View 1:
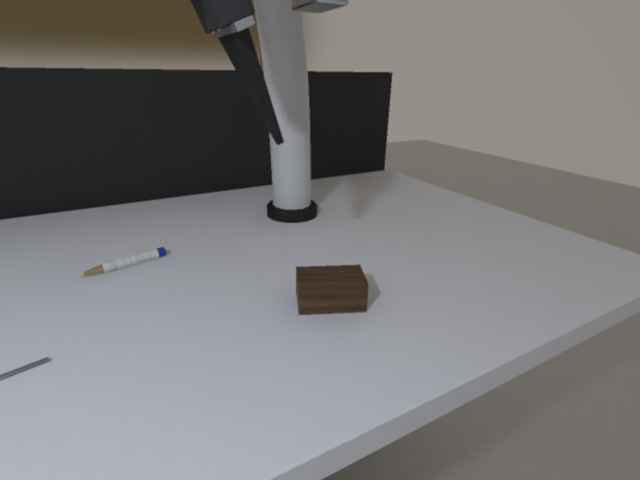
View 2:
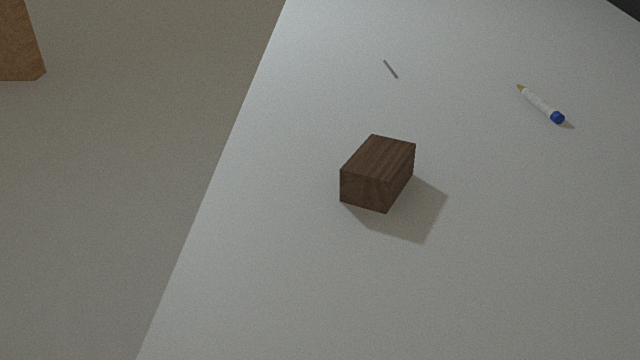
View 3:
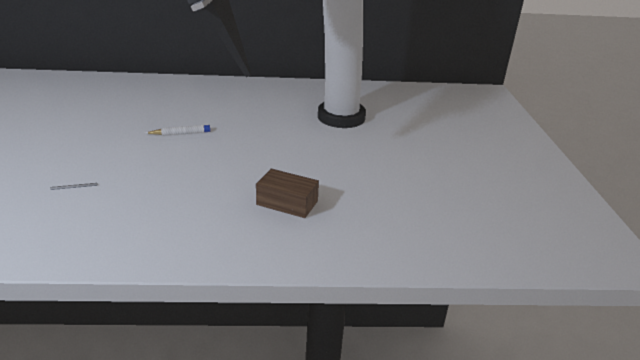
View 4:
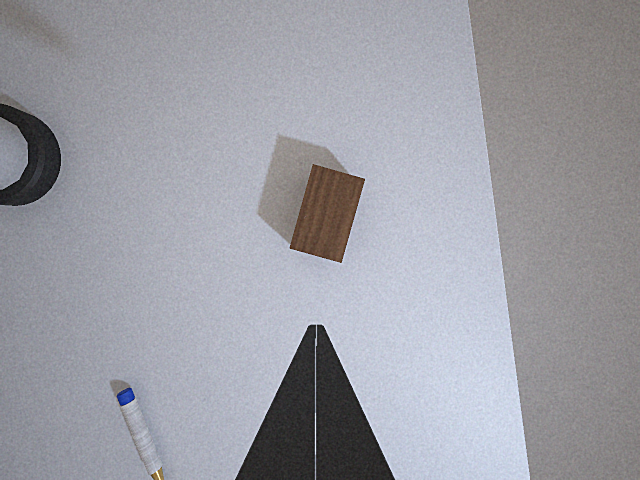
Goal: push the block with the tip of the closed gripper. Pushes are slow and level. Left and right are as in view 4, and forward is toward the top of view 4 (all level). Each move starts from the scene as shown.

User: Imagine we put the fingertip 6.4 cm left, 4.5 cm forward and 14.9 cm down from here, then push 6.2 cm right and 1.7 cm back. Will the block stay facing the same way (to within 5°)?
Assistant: No

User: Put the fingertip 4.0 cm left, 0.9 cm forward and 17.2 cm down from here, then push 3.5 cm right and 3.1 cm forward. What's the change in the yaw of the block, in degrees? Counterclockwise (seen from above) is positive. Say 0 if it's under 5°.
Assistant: 0

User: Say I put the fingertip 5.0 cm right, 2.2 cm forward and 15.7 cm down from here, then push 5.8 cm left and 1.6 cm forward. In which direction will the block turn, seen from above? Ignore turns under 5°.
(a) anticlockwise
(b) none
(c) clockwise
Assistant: c

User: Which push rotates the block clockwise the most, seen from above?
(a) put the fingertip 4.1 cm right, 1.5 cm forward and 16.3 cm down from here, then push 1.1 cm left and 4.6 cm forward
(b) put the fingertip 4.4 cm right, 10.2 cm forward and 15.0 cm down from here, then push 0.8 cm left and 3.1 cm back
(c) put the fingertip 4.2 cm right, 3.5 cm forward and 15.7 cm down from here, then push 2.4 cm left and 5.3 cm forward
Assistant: (b)

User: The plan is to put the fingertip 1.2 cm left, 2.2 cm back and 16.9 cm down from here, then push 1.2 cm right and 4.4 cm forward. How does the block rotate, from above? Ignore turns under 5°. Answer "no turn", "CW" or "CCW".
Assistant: no turn
